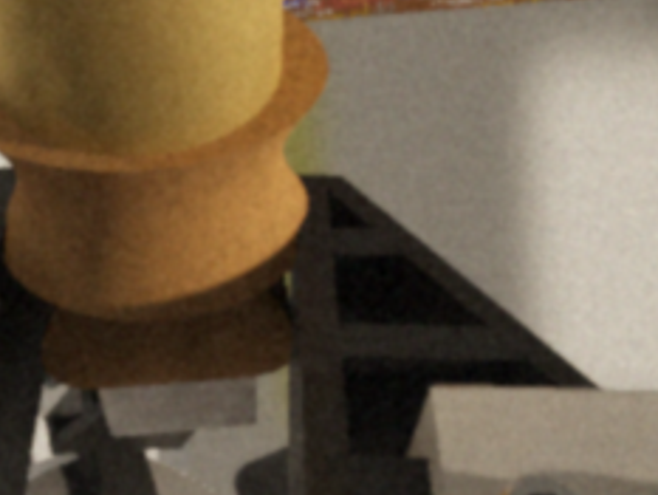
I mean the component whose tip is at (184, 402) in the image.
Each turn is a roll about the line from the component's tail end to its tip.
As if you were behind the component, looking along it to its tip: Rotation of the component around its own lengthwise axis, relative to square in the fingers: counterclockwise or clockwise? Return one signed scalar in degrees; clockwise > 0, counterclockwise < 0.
-7

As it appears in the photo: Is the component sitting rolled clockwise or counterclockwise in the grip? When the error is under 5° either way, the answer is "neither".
Counterclockwise
